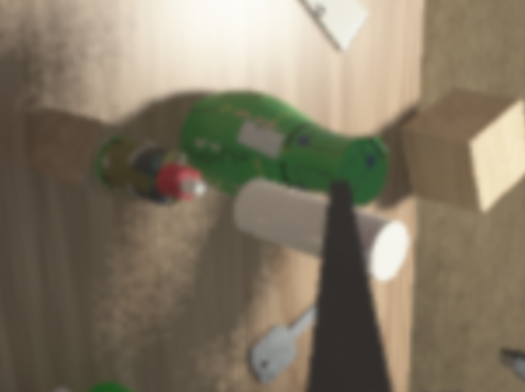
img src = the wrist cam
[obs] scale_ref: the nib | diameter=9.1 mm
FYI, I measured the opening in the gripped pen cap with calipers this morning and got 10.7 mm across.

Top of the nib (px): [200, 188]
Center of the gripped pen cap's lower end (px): [252, 205]
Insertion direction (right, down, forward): [-0.77, -0.25, 0.58]
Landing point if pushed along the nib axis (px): [195, 187]

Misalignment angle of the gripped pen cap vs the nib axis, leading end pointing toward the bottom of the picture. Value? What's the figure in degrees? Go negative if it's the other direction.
-1

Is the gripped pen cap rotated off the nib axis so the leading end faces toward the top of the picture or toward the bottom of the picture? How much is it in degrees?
1° up

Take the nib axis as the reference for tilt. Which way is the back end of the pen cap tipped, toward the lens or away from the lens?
Away from the lens

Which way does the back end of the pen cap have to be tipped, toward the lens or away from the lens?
Toward the lens

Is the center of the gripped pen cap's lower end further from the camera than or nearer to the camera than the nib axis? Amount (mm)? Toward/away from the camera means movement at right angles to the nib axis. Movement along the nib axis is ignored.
1.6 mm nearer
